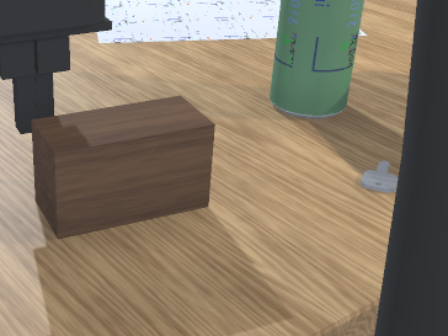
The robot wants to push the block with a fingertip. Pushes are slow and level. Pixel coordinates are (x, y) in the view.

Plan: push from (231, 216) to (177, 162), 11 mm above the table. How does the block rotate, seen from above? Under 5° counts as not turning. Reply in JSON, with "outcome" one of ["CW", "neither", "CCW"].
{"outcome": "CCW"}
